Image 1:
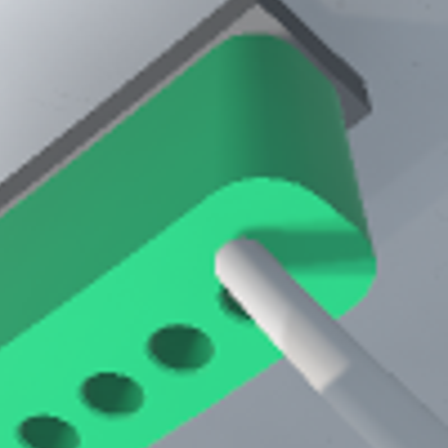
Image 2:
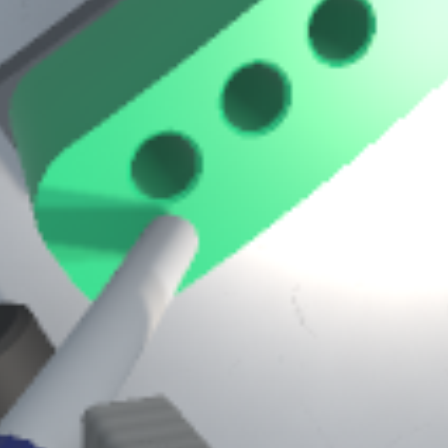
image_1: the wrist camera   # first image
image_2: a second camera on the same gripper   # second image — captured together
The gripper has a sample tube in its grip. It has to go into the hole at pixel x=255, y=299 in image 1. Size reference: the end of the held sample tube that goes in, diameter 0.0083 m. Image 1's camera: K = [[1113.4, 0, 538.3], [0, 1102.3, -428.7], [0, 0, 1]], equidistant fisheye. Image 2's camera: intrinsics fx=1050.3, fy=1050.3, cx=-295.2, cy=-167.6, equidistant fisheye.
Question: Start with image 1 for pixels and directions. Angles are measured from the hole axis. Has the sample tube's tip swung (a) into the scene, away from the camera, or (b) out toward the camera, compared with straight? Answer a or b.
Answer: a
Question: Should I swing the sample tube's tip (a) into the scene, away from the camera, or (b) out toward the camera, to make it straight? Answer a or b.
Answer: b
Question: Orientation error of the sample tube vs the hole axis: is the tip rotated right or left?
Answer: Left
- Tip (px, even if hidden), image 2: (171, 239)
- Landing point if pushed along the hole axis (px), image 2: (167, 232)
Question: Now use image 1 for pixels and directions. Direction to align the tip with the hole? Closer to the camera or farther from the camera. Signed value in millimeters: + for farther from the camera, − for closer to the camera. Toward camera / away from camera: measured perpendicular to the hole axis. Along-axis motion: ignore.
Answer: 9.7
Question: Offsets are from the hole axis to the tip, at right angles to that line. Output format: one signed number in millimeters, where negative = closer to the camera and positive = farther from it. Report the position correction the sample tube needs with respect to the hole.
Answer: 9.7
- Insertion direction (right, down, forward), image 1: [-0.26, 0.01, 0.97]
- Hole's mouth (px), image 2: (165, 168)
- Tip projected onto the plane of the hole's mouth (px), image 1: (237, 249)
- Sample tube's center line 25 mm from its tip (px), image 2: (129, 306)
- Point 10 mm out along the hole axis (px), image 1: (258, 338)
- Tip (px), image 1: (238, 259)
